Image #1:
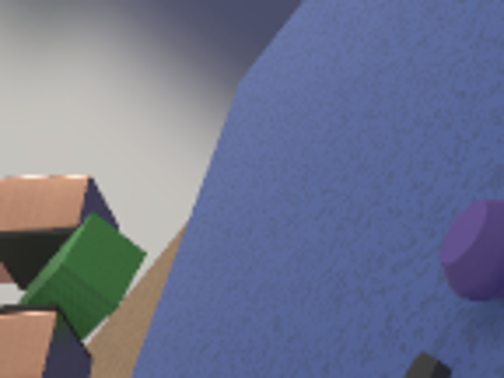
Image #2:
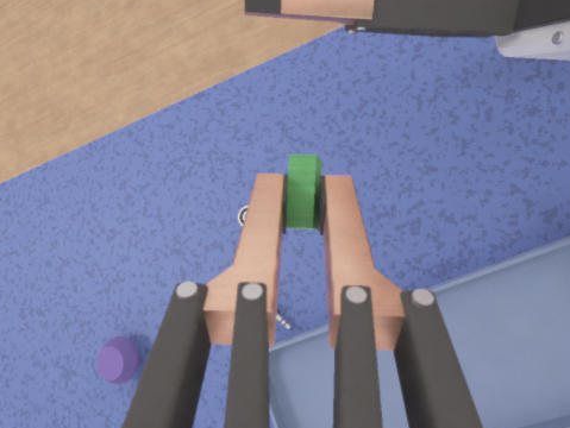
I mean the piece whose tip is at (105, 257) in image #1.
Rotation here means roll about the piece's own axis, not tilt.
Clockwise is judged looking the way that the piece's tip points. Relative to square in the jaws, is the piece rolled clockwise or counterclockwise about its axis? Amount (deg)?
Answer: 16 degrees counterclockwise
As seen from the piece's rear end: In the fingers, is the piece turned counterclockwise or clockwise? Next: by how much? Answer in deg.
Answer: 16 degrees counterclockwise
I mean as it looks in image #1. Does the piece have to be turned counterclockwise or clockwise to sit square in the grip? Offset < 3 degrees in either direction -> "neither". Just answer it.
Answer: counterclockwise
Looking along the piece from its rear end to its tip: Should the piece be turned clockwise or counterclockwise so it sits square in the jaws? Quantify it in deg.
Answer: 16 degrees clockwise
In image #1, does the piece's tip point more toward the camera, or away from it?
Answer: toward
